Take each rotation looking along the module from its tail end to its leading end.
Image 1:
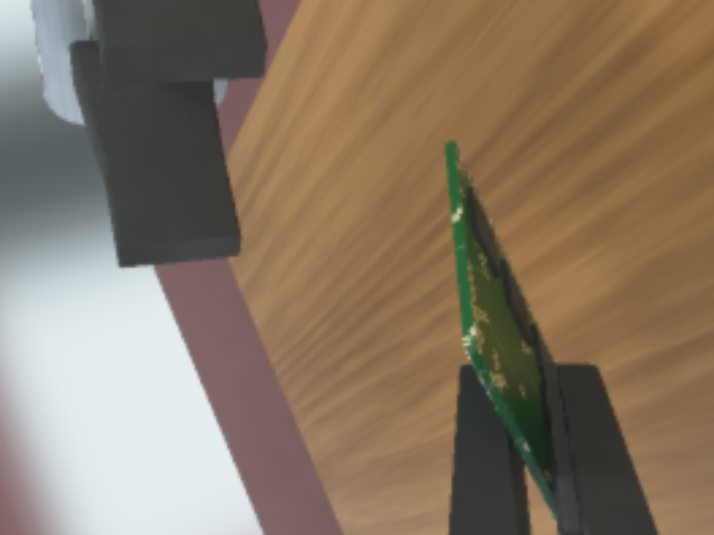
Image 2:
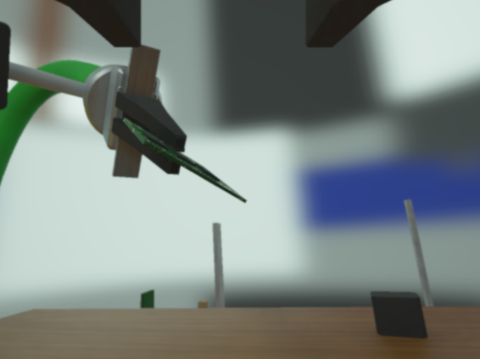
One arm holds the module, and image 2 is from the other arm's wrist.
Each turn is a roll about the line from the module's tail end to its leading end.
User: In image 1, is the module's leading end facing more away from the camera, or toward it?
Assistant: away
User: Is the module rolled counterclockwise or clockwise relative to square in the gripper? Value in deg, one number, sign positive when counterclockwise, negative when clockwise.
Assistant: 23.2
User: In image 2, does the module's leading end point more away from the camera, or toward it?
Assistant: toward
